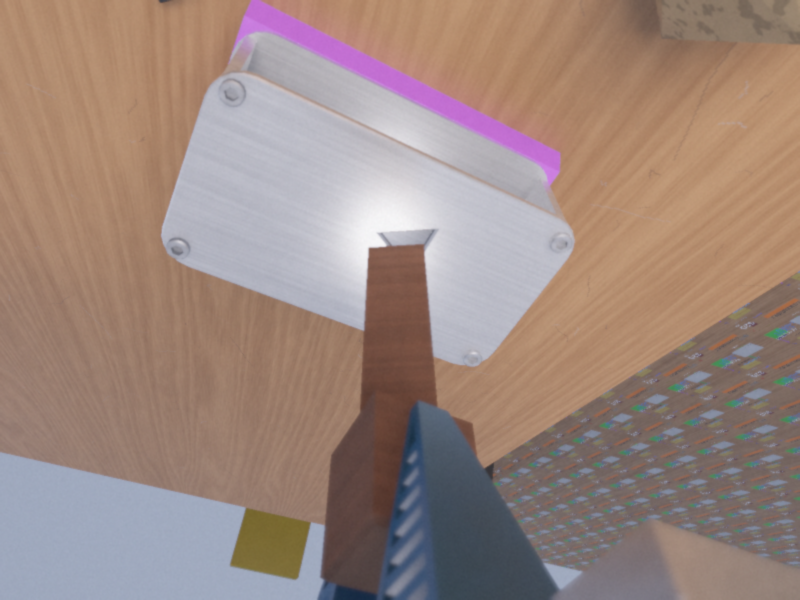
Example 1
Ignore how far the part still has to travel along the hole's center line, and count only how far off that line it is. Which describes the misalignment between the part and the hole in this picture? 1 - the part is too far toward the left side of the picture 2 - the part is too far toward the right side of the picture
1
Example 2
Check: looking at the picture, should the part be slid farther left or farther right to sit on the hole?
Farther right
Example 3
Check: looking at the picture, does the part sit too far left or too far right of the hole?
Too far left
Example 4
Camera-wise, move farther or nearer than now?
Farther
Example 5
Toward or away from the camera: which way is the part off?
Toward the camera
